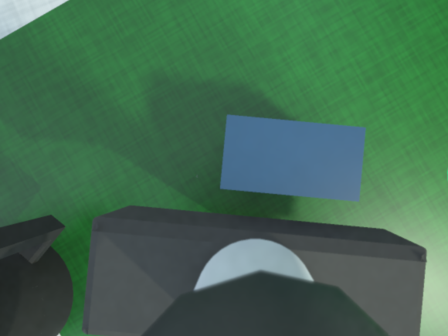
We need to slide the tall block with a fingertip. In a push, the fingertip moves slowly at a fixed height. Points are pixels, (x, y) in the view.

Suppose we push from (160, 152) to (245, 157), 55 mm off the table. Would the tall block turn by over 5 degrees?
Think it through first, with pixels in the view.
In the view, it goes mostly right.
The center of mass is at (282, 159).
The push's line passes through the center of mass.
Pushing right, through the center of mass, slides it with almost no turn.
Answer: No.
